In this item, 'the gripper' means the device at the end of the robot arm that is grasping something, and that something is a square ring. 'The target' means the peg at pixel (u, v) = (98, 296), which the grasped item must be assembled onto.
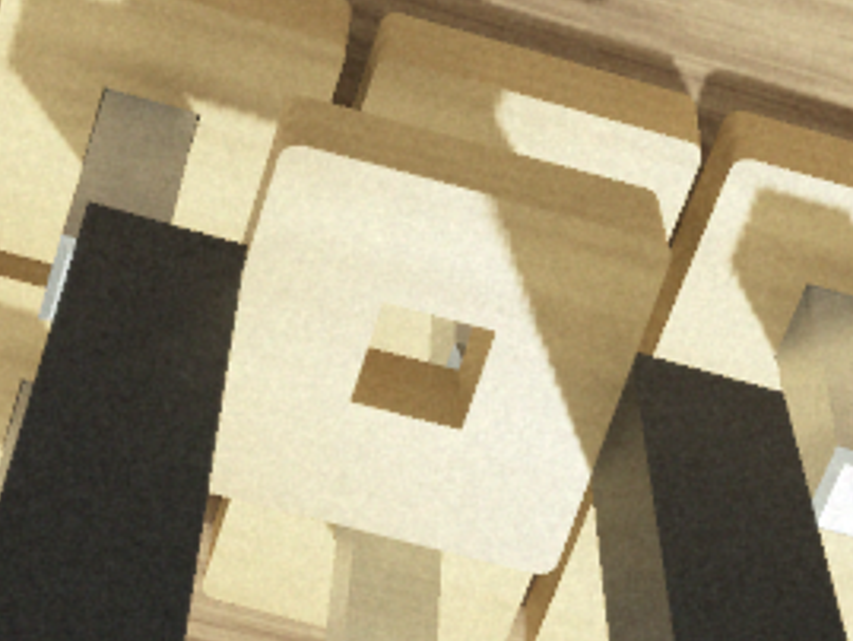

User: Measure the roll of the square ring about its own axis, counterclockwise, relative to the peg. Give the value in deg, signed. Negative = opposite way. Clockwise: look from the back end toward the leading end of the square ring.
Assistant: 0
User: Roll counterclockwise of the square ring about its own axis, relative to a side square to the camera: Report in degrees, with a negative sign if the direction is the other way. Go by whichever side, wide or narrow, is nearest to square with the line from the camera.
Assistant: -18
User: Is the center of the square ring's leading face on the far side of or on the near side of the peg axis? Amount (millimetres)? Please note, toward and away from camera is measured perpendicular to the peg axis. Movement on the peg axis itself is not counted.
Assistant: Near side, 6 mm
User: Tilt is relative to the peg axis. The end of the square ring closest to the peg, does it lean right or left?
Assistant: It leans left.
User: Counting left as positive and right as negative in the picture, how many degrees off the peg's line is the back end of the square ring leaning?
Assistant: -2°
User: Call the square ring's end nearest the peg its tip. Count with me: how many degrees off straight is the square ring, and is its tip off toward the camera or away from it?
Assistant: 6 degrees, away from the camera.
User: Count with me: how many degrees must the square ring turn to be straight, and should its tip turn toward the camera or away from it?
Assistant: 6 degrees, toward the camera.
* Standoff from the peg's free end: 3 mm
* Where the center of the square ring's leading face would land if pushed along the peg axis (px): (422, 282)
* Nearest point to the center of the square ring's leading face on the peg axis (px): (91, 322)
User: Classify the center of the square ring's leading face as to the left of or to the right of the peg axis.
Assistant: Right
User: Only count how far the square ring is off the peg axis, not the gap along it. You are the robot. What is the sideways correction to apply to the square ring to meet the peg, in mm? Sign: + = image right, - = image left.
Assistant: -24 mm
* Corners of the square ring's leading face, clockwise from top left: (288, 89), (663, 190), (545, 512), (185, 421)
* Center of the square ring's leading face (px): (420, 308)
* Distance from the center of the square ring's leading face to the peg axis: 25 mm
